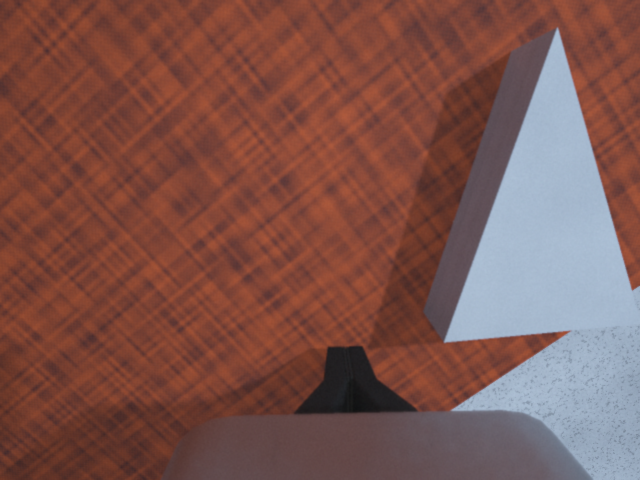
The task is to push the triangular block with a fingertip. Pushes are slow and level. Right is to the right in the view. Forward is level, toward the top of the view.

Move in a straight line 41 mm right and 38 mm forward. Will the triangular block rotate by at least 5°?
Yes

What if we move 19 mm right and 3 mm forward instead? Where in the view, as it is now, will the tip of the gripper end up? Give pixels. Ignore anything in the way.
[397, 361]
